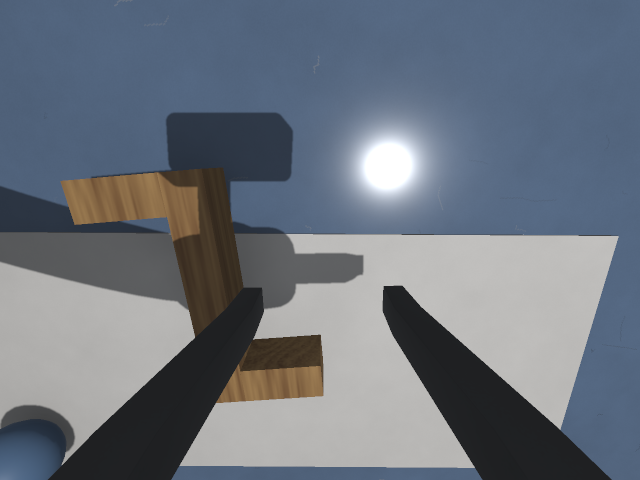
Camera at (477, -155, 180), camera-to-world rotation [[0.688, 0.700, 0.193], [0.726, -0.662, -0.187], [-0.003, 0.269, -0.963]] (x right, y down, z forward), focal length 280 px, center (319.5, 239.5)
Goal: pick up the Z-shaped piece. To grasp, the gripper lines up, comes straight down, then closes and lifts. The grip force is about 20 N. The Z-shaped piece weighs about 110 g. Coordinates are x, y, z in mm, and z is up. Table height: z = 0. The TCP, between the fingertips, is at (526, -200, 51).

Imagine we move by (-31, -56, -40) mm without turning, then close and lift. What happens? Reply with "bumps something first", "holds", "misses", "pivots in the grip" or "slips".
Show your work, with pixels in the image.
Open fingertips: (183, 293) and (274, 292)
Their height above the table: 11 mm
Way in: clear.
The fingers overlap it by 22 mm from their tips.
Width at the pads: 23 mm
Once gripped, the pads press on it head-on.
Weight: about 110 g
Center of mass: (216, 288), 6 mm horizontally from the middle of where it's gripped
The pads can hold that.
Answer: holds

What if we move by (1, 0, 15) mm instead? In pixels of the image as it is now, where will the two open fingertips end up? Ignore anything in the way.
(258, 317) and (391, 315)

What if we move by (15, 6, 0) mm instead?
(292, 311) and (411, 310)
